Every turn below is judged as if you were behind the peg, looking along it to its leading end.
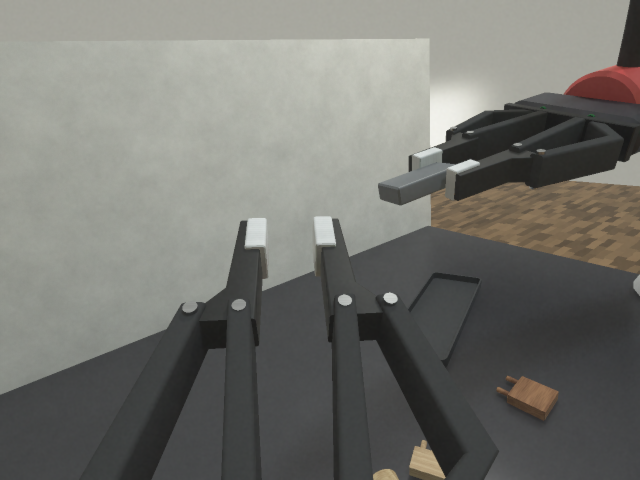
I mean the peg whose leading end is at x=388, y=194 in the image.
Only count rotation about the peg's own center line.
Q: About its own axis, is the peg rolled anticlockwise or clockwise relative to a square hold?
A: Clockwise
